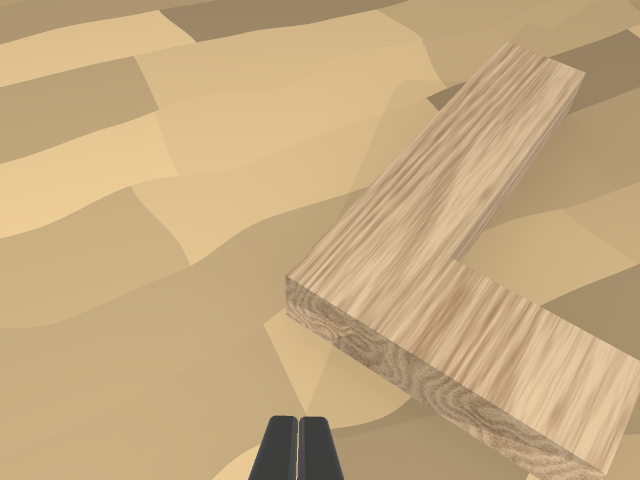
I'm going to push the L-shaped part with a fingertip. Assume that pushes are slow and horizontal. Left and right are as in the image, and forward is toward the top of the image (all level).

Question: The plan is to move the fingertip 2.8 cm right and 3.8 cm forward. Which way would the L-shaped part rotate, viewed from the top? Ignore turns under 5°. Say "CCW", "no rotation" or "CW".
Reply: no rotation

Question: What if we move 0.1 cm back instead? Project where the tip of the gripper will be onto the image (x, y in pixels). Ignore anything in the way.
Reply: (297, 448)

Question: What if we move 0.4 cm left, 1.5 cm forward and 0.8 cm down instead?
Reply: (281, 385)
